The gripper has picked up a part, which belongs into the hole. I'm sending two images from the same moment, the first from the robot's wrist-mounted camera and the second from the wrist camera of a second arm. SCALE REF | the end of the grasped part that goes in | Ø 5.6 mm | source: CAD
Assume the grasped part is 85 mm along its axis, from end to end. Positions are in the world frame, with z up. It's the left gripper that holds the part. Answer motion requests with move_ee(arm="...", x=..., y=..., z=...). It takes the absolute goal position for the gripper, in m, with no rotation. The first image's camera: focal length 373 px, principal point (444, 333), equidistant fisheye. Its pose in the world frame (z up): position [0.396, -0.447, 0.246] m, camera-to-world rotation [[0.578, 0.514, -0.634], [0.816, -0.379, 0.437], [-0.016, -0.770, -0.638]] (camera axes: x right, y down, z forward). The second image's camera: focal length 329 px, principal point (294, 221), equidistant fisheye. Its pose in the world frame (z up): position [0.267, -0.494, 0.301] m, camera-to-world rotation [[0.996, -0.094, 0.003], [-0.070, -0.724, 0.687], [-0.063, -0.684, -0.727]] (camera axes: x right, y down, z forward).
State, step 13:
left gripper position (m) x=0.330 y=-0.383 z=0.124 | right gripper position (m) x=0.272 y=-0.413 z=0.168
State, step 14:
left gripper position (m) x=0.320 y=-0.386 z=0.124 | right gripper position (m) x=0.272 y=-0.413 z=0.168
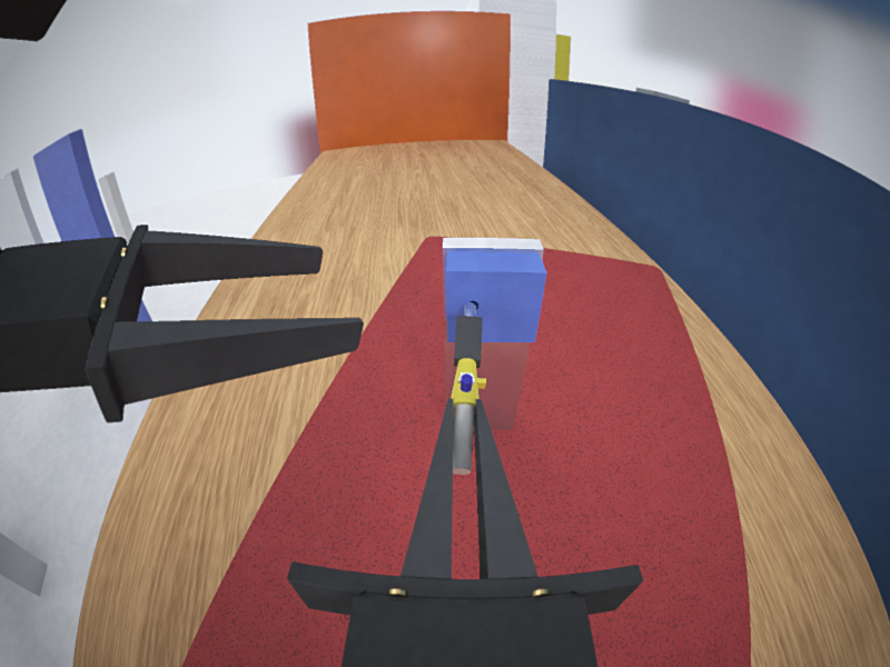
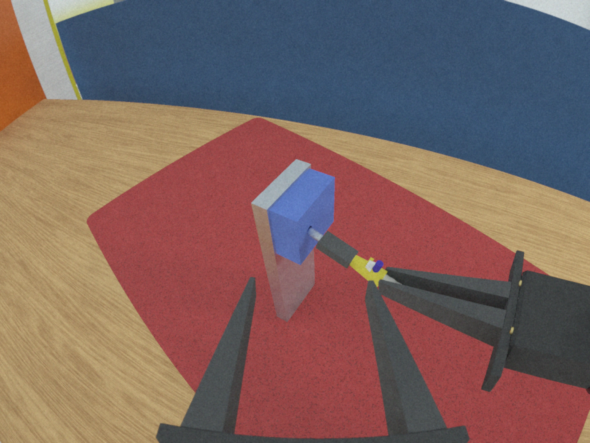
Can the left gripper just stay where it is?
move_ee(arm="left", x=0.320, y=-0.386, z=0.124)
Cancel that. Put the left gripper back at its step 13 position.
move_ee(arm="left", x=0.330, y=-0.383, z=0.124)
